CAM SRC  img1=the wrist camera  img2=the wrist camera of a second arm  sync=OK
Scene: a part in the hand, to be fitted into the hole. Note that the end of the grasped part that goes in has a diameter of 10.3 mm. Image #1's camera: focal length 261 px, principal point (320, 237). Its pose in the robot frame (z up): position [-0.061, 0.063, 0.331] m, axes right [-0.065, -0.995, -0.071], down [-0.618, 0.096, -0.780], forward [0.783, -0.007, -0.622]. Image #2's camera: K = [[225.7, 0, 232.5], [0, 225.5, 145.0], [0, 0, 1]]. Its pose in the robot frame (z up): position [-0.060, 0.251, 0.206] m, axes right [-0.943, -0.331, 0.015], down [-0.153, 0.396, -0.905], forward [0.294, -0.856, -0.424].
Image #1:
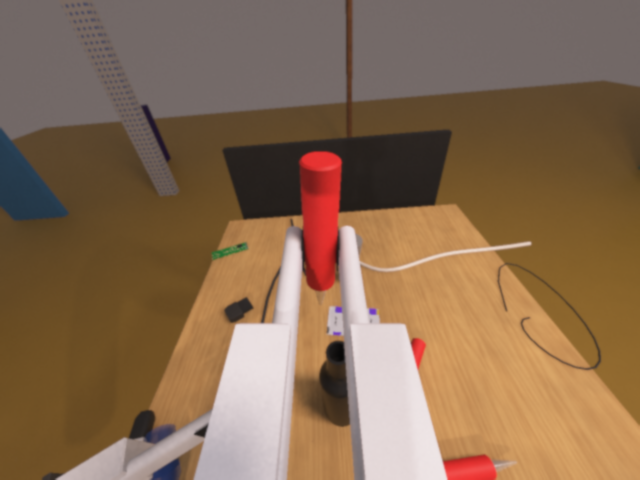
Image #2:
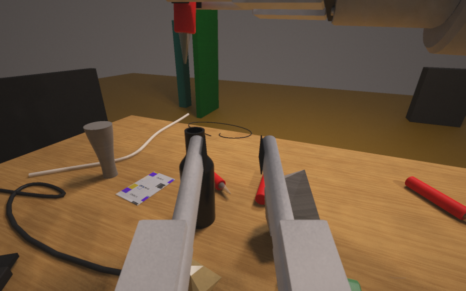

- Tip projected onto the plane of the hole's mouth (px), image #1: (326, 353)

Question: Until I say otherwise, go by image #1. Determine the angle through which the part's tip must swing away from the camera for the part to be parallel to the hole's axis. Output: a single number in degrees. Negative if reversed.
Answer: -2

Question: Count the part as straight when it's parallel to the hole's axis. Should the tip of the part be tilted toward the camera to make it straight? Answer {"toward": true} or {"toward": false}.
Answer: {"toward": true}
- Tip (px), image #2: (184, 63)
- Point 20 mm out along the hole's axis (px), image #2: (193, 111)

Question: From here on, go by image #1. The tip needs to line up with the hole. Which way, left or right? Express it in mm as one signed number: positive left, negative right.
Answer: -10

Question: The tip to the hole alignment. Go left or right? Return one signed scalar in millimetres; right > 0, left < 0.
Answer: +10
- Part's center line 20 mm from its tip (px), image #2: (184, 38)
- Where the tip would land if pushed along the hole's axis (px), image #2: (189, 133)
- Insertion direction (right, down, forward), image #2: [-0.01, 0.91, 0.42]
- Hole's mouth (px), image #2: (194, 130)

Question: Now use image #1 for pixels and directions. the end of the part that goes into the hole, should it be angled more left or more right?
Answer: right

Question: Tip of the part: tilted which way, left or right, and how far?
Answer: 4° to the left
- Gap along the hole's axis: 67 mm
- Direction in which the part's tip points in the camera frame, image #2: [-0.08, 0.92, 0.38]

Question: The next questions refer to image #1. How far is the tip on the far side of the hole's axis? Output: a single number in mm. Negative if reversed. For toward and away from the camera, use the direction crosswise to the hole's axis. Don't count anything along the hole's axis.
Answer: -1
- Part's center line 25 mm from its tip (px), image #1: (320, 280)
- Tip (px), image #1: (320, 304)
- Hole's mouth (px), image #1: (338, 352)
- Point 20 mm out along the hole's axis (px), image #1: (337, 339)
